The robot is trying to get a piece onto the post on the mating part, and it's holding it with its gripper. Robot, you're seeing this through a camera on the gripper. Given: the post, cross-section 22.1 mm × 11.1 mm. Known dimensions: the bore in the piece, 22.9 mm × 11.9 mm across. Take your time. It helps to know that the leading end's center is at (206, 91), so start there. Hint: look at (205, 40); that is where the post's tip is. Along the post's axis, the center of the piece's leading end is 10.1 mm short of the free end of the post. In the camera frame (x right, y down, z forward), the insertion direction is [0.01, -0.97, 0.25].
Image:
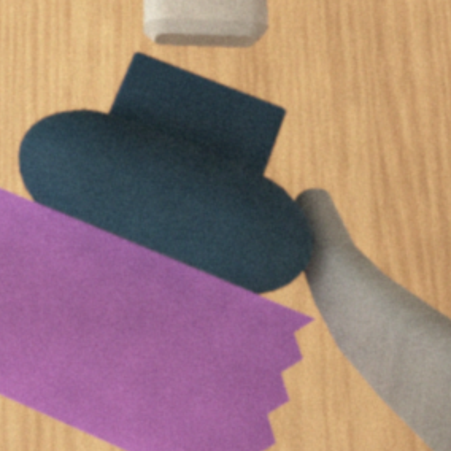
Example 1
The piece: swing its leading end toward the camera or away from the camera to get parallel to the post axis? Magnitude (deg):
toward, 4°
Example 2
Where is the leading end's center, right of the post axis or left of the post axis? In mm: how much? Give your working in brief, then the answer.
Leading end at (206, 91), post at (205, 40)
Gap along the axis ≈ 10.1 mm
Pushed straight on, it lands at (206, 36)
Its miss has a component of 1.0 px right
Scale that way ≈ 5.65 px/mm
Offset = 1.0 / 5.65 = 0.2 mm
Answer: right, 0.2 mm
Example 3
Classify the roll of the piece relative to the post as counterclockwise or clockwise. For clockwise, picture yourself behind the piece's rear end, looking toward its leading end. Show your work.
Across its leading end, its midline runs from (134, 64) to (279, 120)
Matched to the post, that would run from (135, 62) to (278, 121)
So it's rolled about 3° counterclockwise
Answer: counterclockwise
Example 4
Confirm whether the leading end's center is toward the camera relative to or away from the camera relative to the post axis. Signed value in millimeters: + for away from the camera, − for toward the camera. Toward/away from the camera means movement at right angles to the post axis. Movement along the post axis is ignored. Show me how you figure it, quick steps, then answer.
Leading end at (206, 91), post at (205, 40)
Gap along the axis ≈ 10.1 mm
Pushed straight on, it lands at (206, 36)
Its miss has a component of 4.6 px toward the camera
Scale that way ≈ 1.74 px/mm
Offset = 4.6 / 1.74 = 2.6 mm
Answer: -2.6
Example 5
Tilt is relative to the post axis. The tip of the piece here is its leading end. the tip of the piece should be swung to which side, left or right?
left
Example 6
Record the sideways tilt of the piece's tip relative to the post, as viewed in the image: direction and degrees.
Right, 21°
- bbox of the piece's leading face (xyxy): [134, 49, 288, 130]
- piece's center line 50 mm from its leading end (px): (91, 381)
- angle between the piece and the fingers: 57°
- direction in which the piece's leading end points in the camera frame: [0.38, -0.89, 0.27]
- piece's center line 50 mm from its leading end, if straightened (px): (208, 405)
